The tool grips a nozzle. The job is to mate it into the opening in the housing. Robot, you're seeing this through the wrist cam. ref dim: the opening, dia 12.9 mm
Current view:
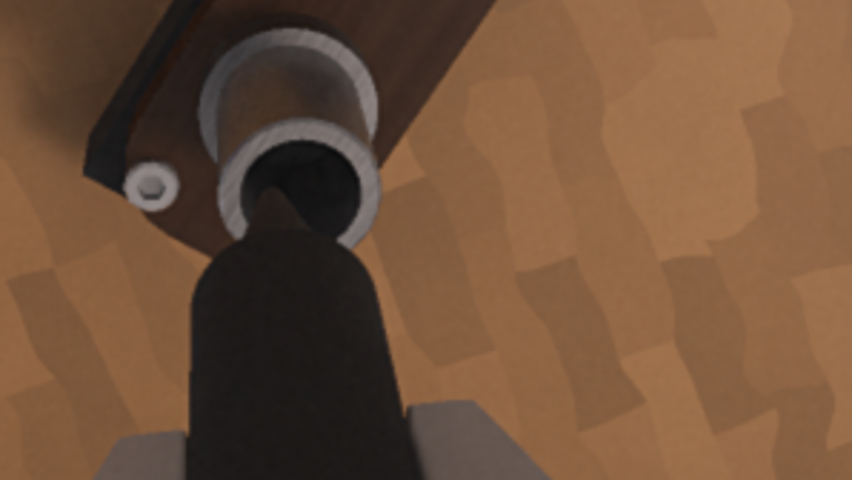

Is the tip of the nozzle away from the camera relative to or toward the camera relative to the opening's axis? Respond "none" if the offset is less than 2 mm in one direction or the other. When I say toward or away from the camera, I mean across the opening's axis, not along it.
Toward
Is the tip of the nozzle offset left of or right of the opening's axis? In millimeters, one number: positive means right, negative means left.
-2.9
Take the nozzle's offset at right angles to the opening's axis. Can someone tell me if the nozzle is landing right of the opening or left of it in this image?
It's landing left of it.
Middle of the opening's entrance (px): (300, 195)
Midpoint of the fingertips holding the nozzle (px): (298, 436)
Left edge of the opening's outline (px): (239, 203)
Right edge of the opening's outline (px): (361, 188)
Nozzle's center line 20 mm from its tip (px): (282, 293)
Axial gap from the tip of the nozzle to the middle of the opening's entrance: 9.0 mm
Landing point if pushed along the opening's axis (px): (268, 162)
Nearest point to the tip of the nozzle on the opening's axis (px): (306, 233)
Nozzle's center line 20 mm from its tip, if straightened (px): (282, 293)
